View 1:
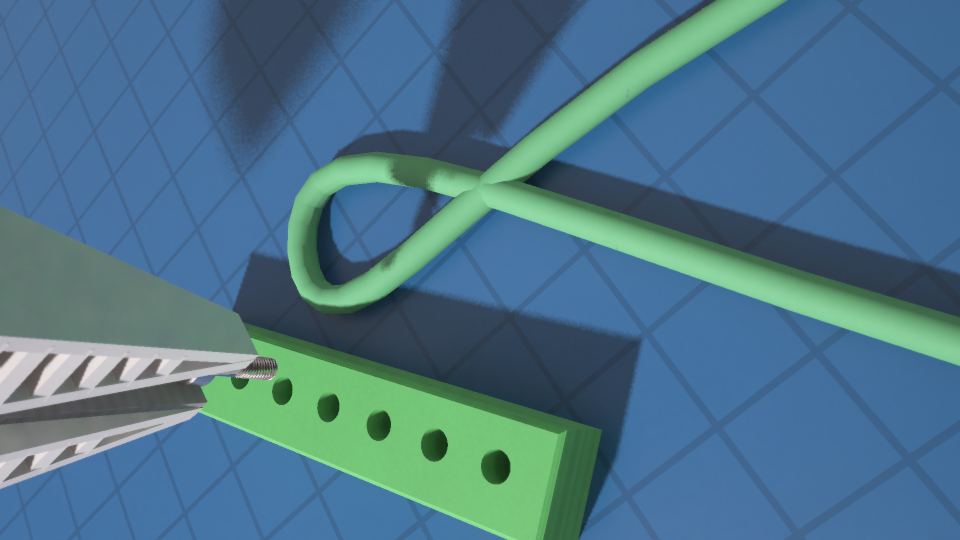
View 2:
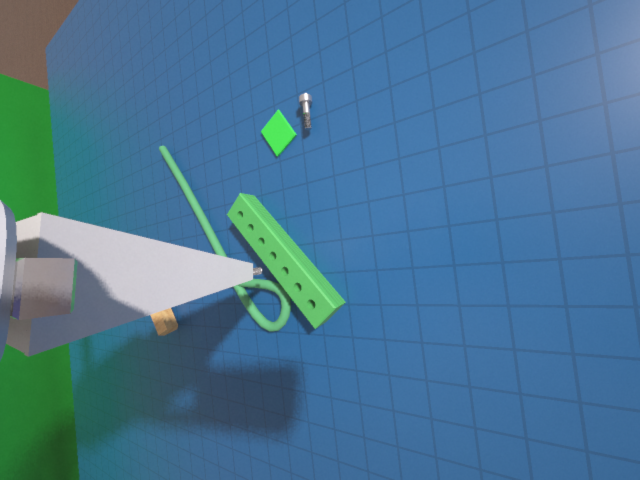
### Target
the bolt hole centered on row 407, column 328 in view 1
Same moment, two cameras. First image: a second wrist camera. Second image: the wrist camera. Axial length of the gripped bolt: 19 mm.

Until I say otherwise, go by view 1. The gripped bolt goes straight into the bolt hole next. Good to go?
Not yet. Swing the gripped bolt's tail end 4 degrees away from the viewer, pivoting on its tip. Move the gripped bolt 0.0061 m toward the bottom of the picture and 0.0039 m toward the viewer. Then push it straight in.
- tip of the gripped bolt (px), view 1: [269, 369]
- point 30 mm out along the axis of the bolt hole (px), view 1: [188, 403]
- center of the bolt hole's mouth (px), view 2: [272, 256]
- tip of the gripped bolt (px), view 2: [259, 270]
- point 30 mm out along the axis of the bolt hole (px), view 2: [232, 260]
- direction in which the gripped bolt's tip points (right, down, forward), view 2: [0.54, -0.01, 0.84]
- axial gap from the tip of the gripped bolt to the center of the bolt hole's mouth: 0.0110 m
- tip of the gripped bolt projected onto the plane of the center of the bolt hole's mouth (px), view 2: [272, 268]
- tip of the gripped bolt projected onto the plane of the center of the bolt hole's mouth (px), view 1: [315, 372]

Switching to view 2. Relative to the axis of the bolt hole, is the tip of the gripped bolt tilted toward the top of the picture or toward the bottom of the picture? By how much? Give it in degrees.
down, 2 degrees
